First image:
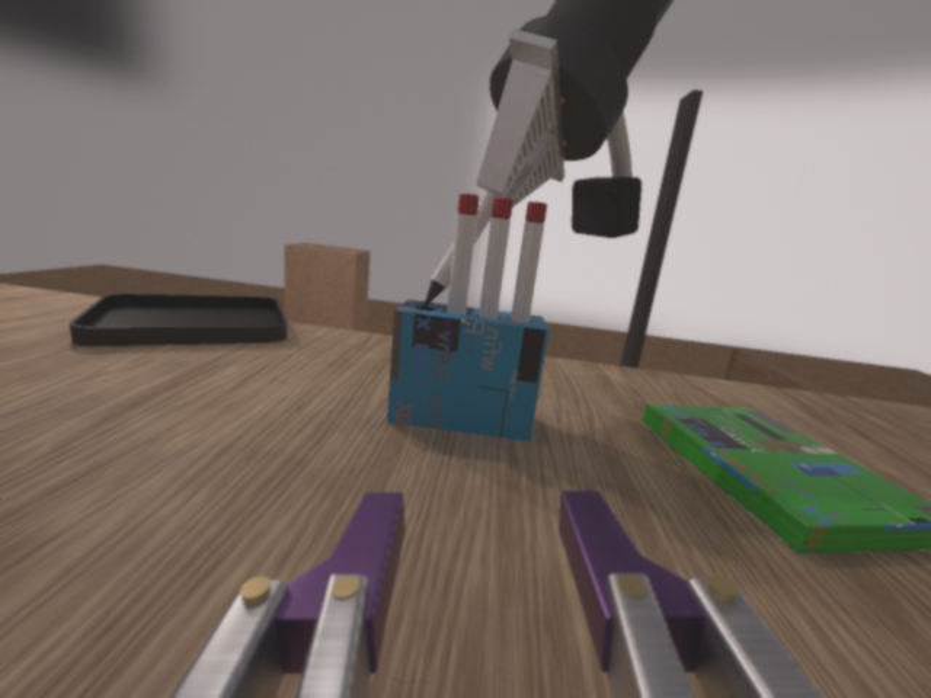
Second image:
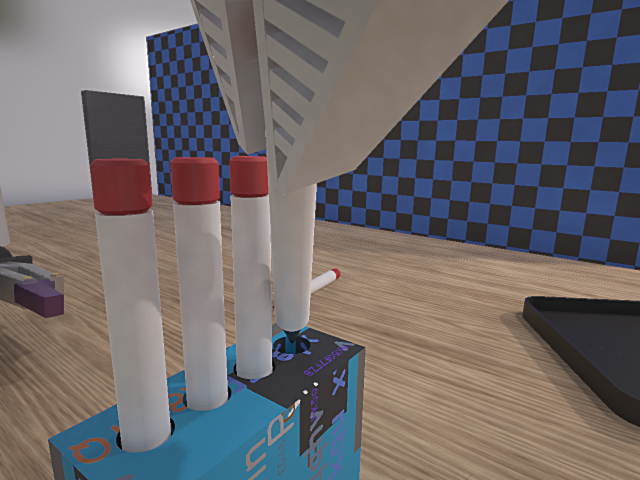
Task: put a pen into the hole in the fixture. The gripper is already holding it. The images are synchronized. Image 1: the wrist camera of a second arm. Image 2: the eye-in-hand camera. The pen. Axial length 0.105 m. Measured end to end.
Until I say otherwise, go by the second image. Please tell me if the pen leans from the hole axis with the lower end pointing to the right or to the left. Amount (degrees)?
0°

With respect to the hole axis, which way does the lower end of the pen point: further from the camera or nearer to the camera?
Further

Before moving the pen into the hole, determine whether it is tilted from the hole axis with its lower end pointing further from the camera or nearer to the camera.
Further
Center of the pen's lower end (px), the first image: (423, 307)
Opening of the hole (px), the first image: (425, 308)
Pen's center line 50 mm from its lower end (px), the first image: (470, 234)
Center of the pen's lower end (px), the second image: (292, 342)
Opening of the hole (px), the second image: (292, 344)
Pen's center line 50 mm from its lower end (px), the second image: (292, 241)
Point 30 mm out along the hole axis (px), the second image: (292, 260)
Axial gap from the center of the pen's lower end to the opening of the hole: 0 mm
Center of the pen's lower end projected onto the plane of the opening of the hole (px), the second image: (292, 343)
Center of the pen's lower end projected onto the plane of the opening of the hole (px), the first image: (423, 308)

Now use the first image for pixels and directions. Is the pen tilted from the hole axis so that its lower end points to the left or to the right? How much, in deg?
Left, 27°

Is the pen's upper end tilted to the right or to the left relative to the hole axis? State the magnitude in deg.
Right, 27°
